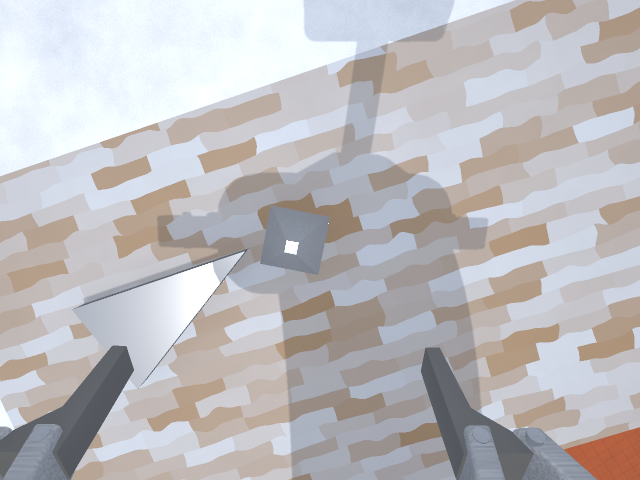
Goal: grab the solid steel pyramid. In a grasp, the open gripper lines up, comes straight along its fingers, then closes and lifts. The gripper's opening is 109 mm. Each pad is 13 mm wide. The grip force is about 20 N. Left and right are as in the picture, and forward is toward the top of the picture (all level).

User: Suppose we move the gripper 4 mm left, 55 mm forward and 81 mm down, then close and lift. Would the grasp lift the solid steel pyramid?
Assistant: No
